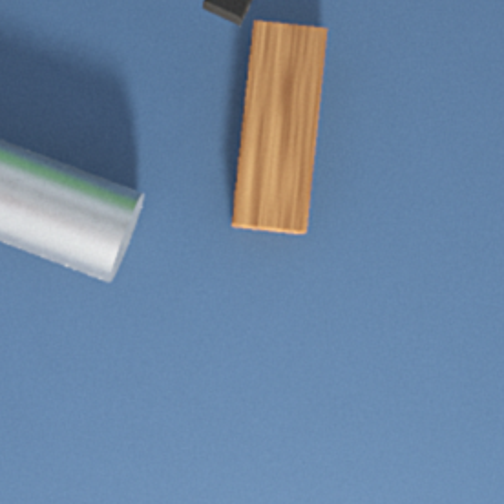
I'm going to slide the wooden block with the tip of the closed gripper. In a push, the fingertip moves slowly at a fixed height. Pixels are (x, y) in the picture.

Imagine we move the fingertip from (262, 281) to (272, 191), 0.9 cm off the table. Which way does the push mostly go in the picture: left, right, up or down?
up

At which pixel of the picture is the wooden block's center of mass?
(278, 128)

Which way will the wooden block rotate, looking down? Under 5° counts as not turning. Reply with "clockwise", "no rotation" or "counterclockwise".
no rotation
